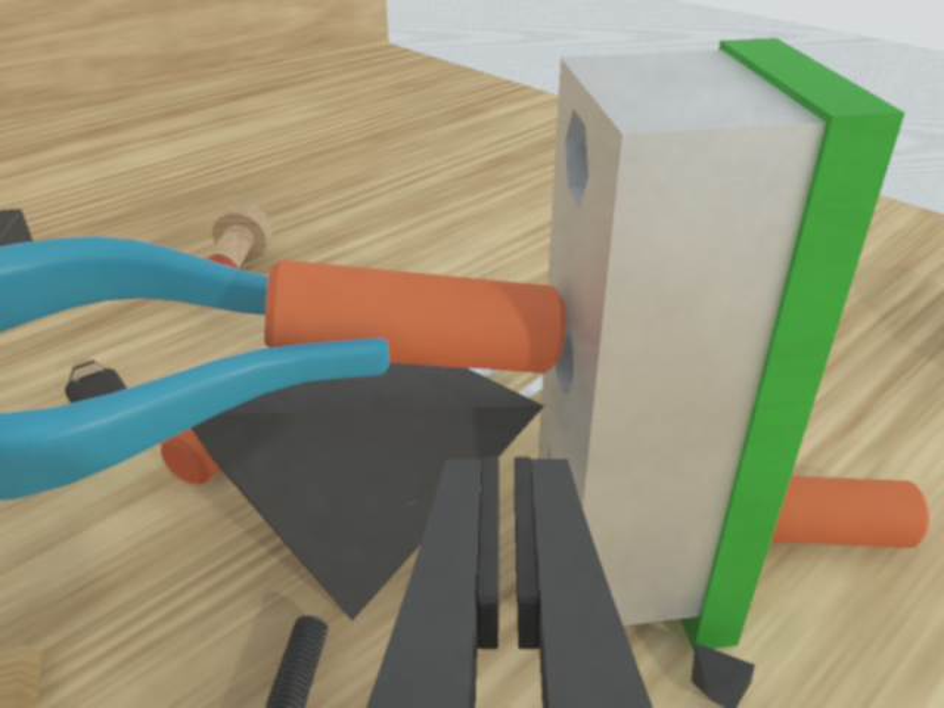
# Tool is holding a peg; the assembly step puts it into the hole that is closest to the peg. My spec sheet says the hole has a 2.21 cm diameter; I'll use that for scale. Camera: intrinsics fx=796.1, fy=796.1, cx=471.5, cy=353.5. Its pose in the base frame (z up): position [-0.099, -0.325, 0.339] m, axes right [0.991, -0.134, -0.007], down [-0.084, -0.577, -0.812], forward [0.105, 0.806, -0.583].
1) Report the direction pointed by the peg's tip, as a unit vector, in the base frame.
[0.98, -0.01, -0.19]
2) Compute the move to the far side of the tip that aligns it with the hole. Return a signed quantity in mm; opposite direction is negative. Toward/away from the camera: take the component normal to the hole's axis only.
+3
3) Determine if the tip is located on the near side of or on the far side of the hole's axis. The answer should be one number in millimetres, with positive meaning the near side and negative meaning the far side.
+3
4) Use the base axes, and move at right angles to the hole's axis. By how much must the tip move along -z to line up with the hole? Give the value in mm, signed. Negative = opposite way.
+6
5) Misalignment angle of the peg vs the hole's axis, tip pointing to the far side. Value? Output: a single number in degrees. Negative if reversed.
+5.8
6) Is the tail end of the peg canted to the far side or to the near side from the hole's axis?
near side
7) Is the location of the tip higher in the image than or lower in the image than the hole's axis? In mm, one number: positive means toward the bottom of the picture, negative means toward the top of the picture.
-5
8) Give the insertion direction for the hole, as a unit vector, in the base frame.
[1.00, 0.00, 0.00]
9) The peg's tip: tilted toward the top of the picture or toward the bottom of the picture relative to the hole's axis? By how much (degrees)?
down, 9.1 degrees
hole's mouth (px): [562, 349]
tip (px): [554, 330]
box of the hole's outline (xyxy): [552, 304, 573, 394]
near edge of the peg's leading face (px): [566, 329]
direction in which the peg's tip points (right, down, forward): [0.98, 0.07, 0.20]
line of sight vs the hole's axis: 77.5 degrees
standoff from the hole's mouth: 2 mm
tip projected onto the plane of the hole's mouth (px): [563, 329]
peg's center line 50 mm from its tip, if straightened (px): [344, 347]
